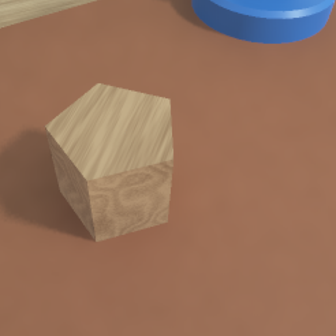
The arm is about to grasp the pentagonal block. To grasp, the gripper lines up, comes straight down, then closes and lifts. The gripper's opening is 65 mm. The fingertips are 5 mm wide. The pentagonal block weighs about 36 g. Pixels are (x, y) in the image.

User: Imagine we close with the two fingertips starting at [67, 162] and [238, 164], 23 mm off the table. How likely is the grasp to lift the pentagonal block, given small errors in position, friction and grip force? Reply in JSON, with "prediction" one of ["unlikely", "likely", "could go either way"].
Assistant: {"prediction": "unlikely"}
